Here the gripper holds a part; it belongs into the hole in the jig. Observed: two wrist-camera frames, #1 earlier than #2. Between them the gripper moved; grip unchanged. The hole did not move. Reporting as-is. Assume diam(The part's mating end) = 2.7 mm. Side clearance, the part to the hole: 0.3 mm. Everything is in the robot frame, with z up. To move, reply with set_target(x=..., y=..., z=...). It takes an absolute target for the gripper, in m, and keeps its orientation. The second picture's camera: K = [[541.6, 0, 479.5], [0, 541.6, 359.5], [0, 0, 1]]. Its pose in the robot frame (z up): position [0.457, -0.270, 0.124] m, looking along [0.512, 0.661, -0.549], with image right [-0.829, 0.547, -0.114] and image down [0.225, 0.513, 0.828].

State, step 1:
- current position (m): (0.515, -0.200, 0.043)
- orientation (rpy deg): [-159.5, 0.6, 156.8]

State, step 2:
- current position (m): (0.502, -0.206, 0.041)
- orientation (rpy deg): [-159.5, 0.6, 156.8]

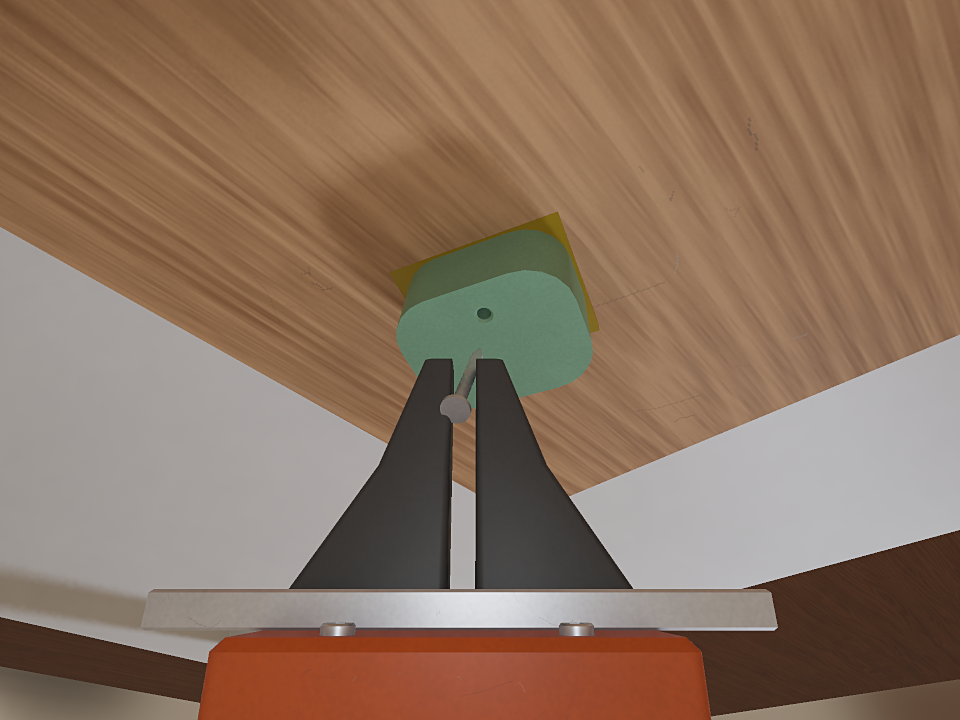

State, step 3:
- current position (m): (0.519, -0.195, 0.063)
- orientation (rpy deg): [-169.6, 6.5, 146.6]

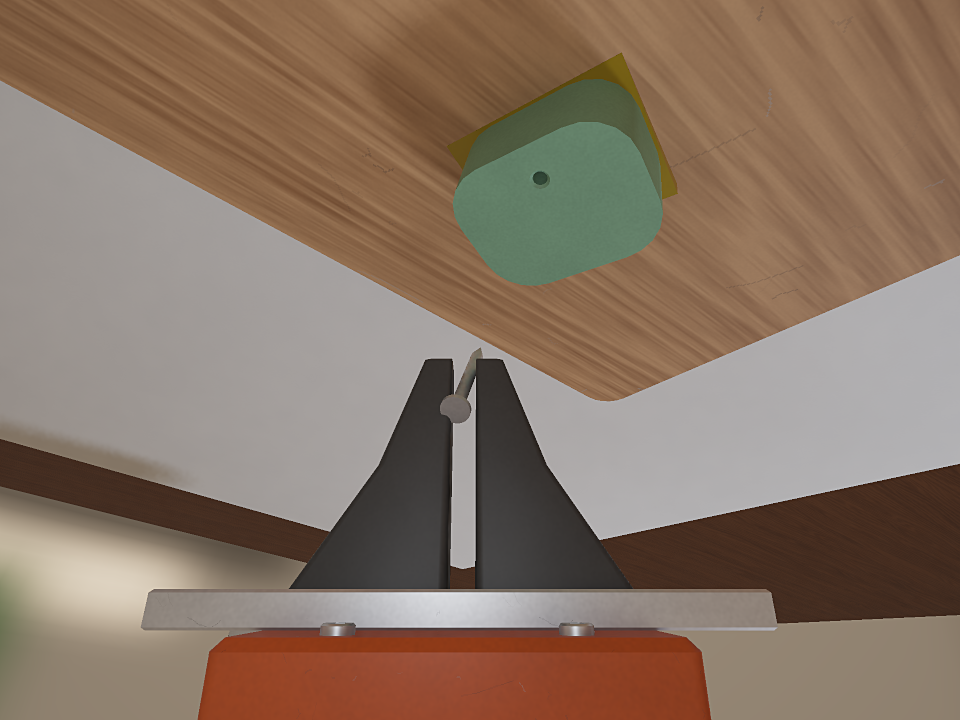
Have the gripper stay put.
set_target(x=0.519, y=-0.195, z=0.063)
